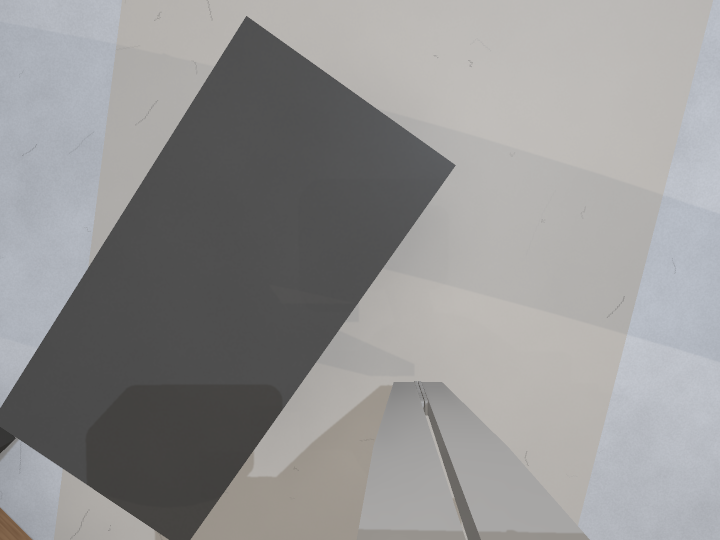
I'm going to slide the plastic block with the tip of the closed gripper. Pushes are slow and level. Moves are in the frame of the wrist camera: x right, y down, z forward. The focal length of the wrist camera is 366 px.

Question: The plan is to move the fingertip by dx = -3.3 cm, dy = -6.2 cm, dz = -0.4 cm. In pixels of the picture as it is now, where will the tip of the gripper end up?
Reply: (331, 225)

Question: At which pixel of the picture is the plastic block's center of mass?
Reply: (251, 284)

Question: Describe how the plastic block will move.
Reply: It slides, and turns counterclockwise by about 30° (seen from above).

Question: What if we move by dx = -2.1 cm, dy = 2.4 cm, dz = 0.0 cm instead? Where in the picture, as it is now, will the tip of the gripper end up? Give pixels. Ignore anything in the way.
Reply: (363, 449)

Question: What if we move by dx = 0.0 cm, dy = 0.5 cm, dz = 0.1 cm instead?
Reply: (417, 398)
